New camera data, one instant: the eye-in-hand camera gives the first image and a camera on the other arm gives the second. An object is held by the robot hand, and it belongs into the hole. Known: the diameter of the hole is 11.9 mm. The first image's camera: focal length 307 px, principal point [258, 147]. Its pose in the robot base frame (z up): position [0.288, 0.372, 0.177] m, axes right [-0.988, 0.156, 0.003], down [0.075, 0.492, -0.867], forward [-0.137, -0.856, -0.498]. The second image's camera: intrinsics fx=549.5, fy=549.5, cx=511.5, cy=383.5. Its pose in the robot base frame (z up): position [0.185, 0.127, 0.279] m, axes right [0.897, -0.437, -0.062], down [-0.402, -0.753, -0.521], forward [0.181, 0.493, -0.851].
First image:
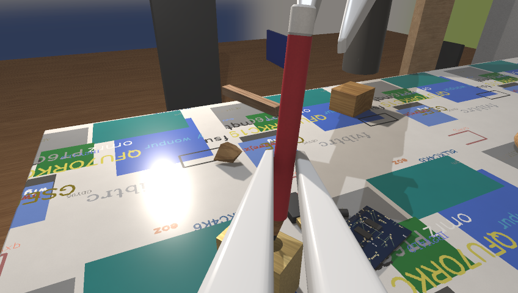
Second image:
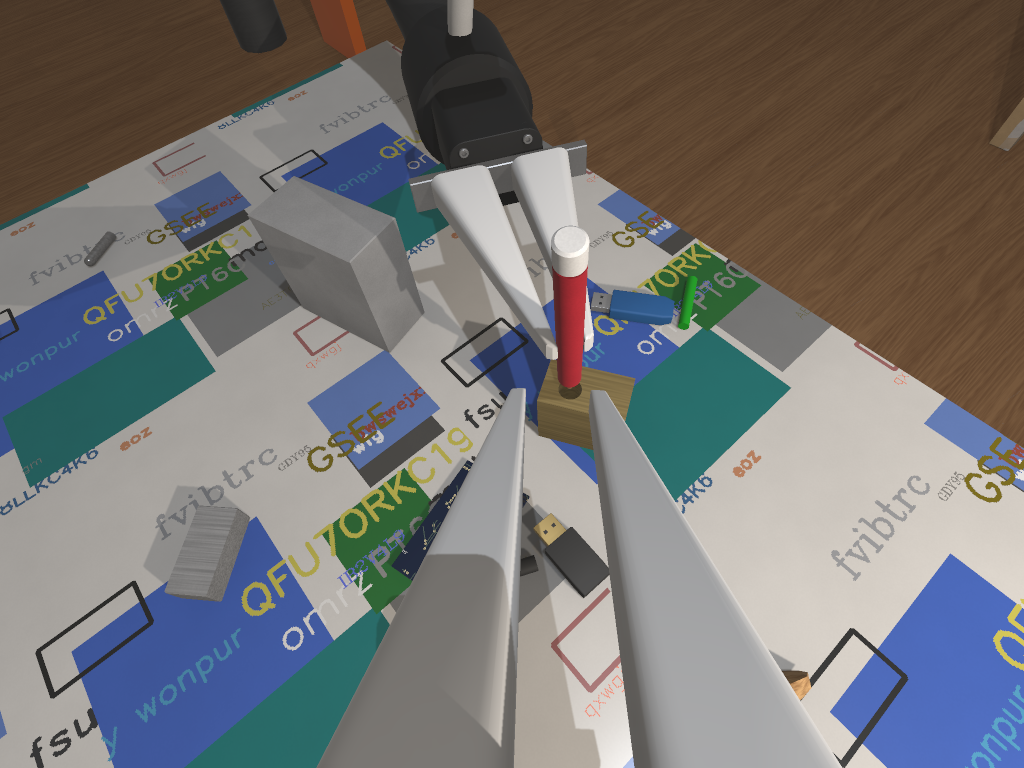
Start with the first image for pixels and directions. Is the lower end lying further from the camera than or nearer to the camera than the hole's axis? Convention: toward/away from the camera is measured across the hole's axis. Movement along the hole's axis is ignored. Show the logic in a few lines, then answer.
The first image: lower end at [274, 239], hole at [272, 243]
The second image: lower end at [569, 388], hole at [570, 389]
Let g be the gap along the axis, d the offset away from the first image's camera, and s the offset to the right in the first image
s ≈ 0.7 mm
In the first image it looks 2.3 mm out along the axis: 0.68 g + 0.73 d = 2.3
In the second image it looks 0.3 mm out along the axis: 0.51 g - 0.81 d - 0.28 s = 0.3
Solving: g = 2.4 mm, d = 0.9 mm
Final answer: further
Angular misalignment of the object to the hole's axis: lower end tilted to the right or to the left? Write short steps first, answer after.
Lower end at [274, 239]
50 mm back along its center line: [284, 160]
If it were straight, that would be at [276, 167]
The difference has a component of 7.3 px to the right
At about 1.97 px/mm, that's 7.3 / 1.97 = 3.7 mm
Its upper end leans asin(3.7 / 50) = 4° that way, so its lower end points to the left
Final answer: left
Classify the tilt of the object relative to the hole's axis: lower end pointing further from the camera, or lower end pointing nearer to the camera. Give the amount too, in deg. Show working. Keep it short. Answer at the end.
If it were straight, the object would be seen about 43° from end-on
It's seen about 53° from end-on
Its upper end leans 53 - 43 = 10° further from the camera, so its lower end points nearer to the camera
Final answer: nearer, 10°
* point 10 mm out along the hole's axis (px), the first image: [273, 231]
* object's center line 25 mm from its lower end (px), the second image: [569, 369]
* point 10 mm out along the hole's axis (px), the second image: [570, 378]
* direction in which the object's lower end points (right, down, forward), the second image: [0.10, 0.36, 0.93]
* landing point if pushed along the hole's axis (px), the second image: [569, 391]
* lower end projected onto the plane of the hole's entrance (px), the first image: [273, 242]
